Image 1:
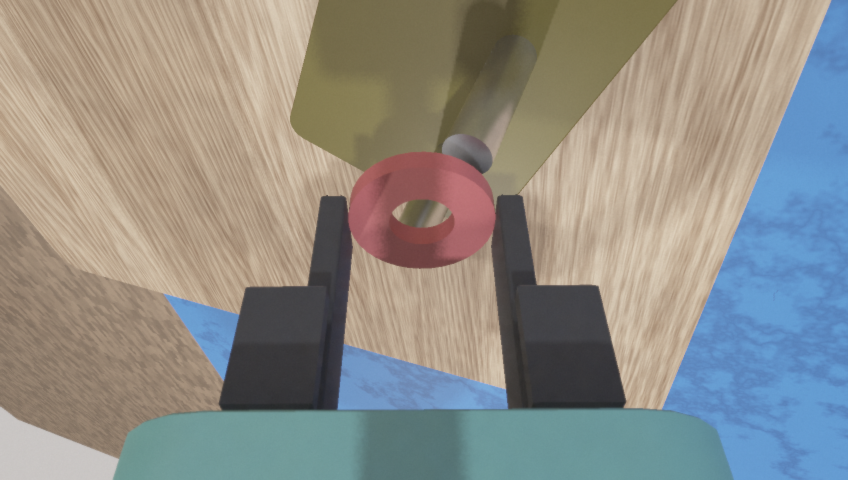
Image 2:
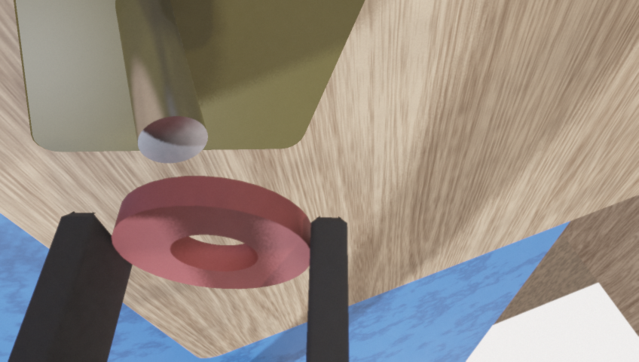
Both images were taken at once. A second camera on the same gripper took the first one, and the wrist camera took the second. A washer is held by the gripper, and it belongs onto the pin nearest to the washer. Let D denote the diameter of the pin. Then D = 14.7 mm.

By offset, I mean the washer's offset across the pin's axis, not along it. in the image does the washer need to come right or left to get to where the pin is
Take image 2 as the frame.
left
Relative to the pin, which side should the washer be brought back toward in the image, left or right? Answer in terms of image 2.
Left
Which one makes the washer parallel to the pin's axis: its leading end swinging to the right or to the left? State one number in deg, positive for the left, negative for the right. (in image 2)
20.4
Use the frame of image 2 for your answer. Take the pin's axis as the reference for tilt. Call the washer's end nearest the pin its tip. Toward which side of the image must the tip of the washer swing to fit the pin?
Left
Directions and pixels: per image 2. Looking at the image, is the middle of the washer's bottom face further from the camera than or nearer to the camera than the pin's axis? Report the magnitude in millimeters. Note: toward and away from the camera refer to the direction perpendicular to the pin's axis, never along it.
Further, 1.1 mm
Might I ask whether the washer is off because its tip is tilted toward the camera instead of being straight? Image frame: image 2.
Yes
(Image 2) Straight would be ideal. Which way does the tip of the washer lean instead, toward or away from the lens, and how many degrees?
Toward the lens, 3.6°
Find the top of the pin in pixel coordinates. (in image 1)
(467, 155)
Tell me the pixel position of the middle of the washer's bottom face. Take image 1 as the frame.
(421, 206)
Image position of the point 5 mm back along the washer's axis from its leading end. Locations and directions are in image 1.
(421, 220)
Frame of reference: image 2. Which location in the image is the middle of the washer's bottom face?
(219, 227)
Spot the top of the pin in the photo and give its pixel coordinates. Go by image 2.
(173, 140)
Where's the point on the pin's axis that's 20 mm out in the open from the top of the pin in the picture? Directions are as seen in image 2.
(190, 215)
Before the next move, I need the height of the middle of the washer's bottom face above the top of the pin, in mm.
23.4 mm
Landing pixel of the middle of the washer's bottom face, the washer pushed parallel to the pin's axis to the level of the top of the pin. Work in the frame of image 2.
(196, 139)
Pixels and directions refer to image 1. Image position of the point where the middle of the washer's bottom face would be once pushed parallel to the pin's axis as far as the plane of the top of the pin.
(451, 147)
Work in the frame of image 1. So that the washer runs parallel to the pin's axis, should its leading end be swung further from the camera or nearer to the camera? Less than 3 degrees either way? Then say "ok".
Nearer
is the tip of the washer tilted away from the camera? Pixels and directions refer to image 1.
yes
